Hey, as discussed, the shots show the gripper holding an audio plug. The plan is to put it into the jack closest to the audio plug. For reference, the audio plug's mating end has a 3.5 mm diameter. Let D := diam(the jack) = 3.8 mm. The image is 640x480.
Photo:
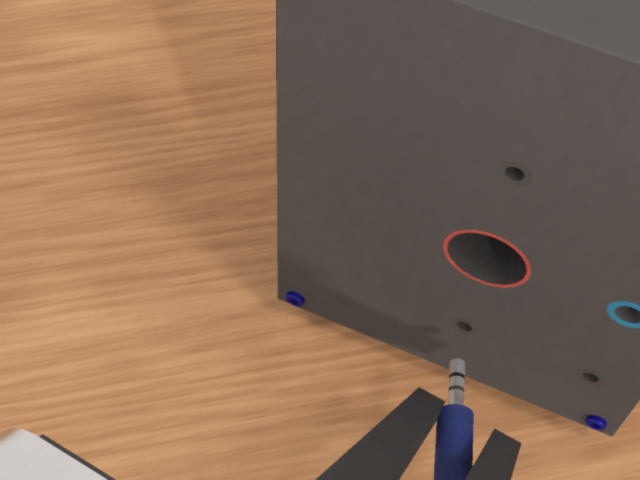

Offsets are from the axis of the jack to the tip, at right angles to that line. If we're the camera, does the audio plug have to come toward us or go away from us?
toward us
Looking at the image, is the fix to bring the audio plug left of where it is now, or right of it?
The fix is to bring it left.
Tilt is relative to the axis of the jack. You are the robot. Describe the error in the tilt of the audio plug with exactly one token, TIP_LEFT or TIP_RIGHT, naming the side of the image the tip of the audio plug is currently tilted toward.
TIP_LEFT
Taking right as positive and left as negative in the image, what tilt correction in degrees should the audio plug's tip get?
16°
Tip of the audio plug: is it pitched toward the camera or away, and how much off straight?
Away, 9°
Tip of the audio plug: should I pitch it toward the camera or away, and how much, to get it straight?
Toward, 9°
